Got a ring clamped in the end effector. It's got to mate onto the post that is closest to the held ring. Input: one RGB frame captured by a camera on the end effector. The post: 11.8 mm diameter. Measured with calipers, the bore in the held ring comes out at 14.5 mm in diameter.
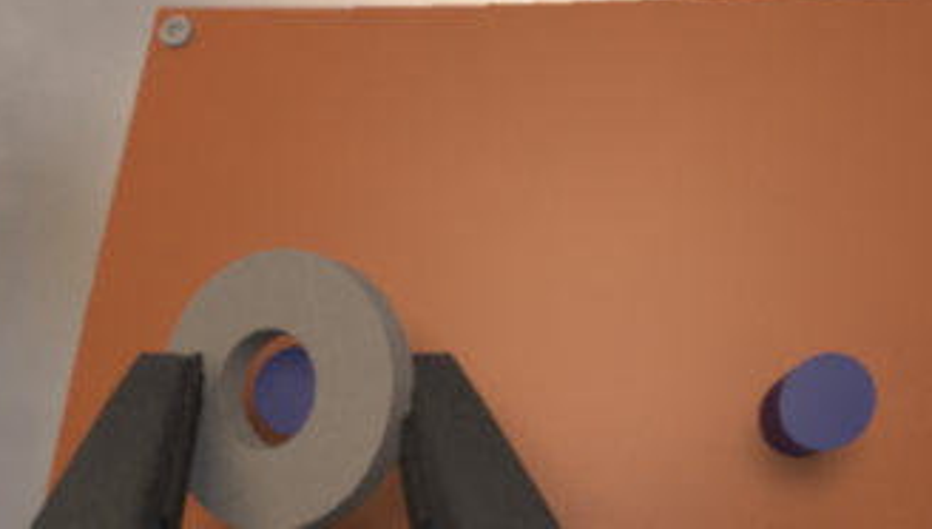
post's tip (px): (299, 389)
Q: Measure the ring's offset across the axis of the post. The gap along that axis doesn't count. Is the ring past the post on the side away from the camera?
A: No
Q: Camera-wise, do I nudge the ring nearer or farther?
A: farther
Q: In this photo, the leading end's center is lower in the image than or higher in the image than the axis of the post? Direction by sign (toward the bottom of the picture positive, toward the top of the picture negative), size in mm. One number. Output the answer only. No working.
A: 1
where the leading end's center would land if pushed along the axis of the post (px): (305, 397)
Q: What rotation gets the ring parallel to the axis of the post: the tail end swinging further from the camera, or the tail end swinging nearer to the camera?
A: nearer
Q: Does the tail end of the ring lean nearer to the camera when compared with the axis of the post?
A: no
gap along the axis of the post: 6 mm
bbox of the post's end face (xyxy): [253, 344, 345, 435]
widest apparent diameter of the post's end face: 93 px
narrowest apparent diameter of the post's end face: 89 px
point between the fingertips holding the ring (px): (295, 374)
